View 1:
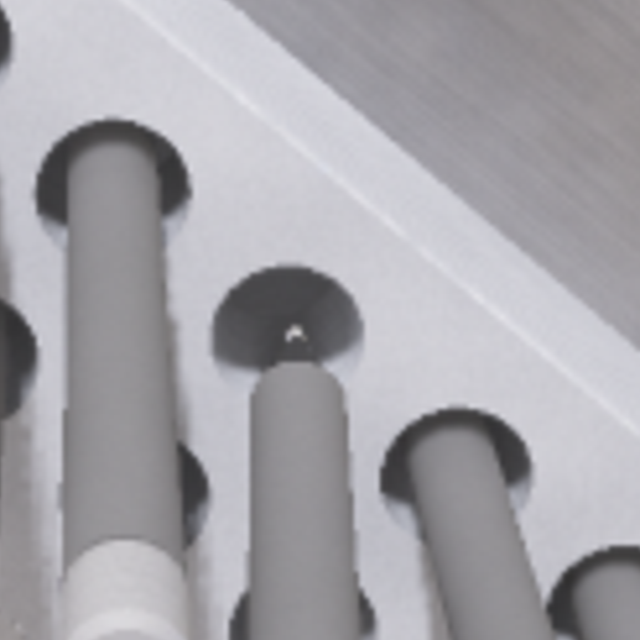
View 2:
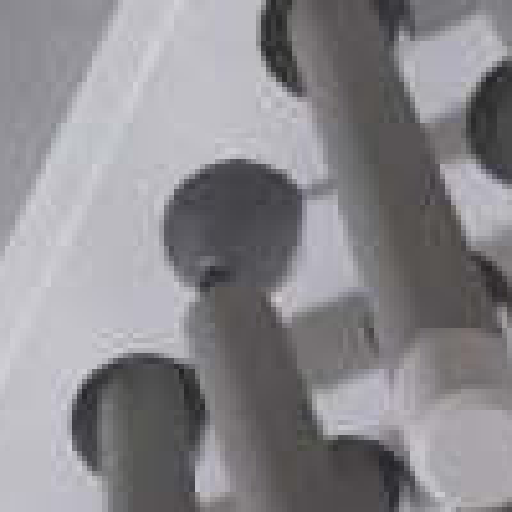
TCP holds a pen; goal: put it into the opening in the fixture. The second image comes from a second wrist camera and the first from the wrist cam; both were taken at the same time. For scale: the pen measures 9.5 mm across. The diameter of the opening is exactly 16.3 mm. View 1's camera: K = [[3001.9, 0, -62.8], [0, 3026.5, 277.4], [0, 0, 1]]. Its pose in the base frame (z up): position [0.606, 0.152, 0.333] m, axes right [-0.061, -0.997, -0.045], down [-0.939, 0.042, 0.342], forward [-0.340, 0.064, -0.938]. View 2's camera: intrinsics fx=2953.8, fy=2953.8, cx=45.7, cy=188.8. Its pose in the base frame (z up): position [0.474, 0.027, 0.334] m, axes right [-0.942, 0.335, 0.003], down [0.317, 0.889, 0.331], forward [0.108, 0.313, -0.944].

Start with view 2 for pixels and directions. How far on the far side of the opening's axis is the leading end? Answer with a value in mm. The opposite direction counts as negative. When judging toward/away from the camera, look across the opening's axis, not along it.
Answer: 0.1

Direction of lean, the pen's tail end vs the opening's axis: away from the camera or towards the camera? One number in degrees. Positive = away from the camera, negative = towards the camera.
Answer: 3

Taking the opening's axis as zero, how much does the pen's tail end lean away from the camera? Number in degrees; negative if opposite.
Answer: 3

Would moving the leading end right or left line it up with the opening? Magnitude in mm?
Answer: Right, 3.5 mm
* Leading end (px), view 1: [295, 331]
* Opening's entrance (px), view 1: [287, 338]
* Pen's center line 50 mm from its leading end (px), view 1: [302, 571]
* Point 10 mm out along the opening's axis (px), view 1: [293, 374]
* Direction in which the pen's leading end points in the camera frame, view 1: [0.10, -0.40, 0.91]
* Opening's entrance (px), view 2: [237, 231]
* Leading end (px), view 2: [209, 260]
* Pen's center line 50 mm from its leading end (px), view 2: [282, 474]
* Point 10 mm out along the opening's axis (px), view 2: [243, 264]
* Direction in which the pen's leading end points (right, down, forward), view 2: [-0.08, -0.36, 0.93]
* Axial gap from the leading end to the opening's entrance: 6.9 mm
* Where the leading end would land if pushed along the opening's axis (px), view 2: [205, 237]
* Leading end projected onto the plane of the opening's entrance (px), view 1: [291, 307]

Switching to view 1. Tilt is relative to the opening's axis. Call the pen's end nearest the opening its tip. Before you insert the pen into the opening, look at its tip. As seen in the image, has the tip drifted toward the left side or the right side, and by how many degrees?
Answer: The right side, 4 degrees

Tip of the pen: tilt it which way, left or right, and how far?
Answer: 4° to the left
